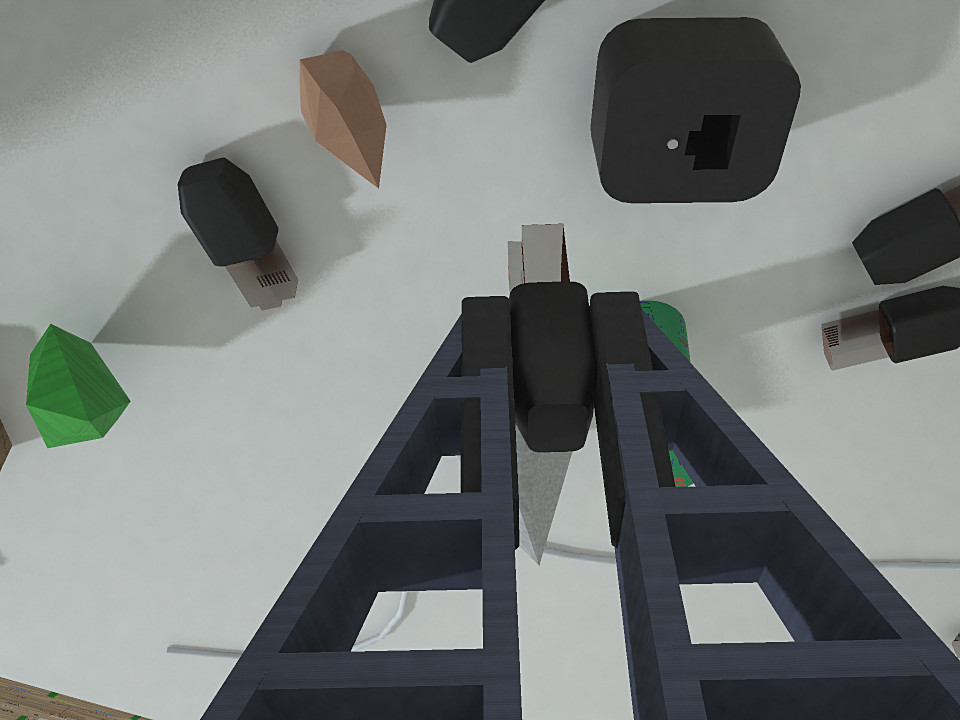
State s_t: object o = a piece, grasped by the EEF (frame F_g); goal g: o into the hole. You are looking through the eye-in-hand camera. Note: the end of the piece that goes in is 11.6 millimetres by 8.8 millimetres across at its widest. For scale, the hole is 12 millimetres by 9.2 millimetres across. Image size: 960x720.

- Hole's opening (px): (716, 143)
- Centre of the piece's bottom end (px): (541, 251)
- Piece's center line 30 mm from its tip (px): (554, 393)
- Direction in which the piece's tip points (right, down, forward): [0.00, -0.75, 0.66]
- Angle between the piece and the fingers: 0°
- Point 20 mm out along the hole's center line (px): (739, 202)
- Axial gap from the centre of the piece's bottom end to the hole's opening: 36.3 mm
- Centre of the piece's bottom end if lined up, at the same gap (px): (762, 260)
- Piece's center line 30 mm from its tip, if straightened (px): (556, 386)
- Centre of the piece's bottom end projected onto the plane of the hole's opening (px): (528, 134)
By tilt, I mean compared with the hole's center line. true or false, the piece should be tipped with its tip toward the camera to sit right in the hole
false
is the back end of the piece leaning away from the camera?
yes
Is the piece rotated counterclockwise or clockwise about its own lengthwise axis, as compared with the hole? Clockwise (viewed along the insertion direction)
Counterclockwise
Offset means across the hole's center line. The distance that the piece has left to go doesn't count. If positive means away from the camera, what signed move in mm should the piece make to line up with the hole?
+14.3 mm
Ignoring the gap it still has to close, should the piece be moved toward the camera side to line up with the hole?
No
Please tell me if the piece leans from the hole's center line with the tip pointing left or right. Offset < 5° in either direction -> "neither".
neither
